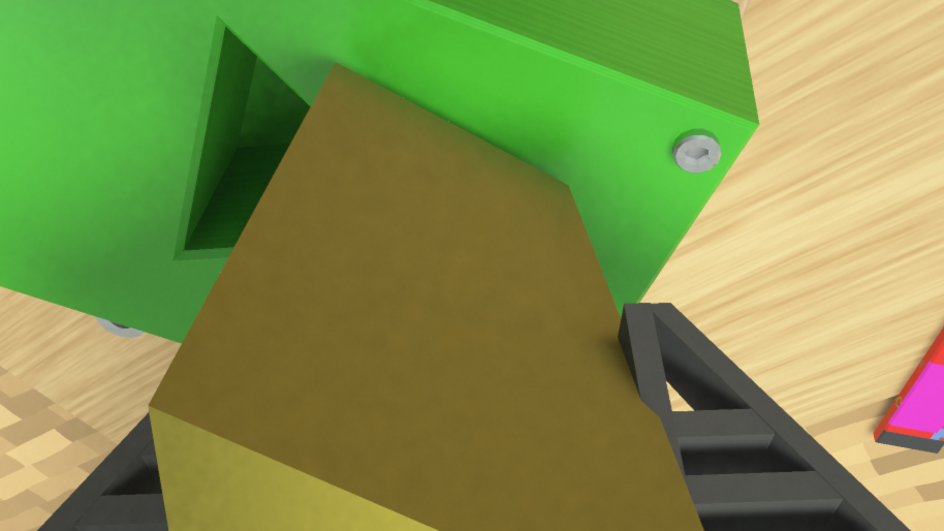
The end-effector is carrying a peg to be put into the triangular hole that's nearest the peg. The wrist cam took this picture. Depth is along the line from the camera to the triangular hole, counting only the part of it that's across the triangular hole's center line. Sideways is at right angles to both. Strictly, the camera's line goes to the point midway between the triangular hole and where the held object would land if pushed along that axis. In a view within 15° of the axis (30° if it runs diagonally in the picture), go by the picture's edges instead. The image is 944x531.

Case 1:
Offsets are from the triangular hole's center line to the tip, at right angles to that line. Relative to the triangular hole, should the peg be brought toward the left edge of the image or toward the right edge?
It should be brought toward the left edge.
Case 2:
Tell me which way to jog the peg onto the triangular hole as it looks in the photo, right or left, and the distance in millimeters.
Left, 16.7 millimeters
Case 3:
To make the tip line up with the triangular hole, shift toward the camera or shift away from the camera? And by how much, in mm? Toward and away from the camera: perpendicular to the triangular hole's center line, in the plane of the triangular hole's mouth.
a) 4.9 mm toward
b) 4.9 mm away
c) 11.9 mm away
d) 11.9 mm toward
c
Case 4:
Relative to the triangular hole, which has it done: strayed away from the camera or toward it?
toward
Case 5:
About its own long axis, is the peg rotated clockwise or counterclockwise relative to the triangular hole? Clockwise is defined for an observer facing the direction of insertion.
Counterclockwise
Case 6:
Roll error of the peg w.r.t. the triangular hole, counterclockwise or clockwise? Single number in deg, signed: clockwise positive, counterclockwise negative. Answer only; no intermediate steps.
-21.1
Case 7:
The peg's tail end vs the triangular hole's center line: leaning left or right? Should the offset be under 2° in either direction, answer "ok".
ok
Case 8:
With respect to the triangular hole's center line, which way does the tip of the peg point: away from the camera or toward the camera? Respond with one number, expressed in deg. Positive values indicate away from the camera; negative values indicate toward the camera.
21.5
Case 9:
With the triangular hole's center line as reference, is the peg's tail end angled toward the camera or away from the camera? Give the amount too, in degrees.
Toward, 21.5°
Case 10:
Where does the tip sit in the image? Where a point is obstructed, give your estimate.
(419, 189)
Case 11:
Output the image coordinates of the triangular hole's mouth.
(282, 182)
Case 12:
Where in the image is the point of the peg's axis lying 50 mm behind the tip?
(404, 394)
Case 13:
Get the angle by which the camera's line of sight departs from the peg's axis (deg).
18.1°
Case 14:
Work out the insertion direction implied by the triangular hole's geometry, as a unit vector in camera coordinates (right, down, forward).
[0.12, -0.66, 0.74]
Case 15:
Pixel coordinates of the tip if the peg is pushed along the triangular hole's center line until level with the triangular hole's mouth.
(427, 160)
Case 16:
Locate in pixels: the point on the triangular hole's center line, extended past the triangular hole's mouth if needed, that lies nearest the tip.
(269, 211)
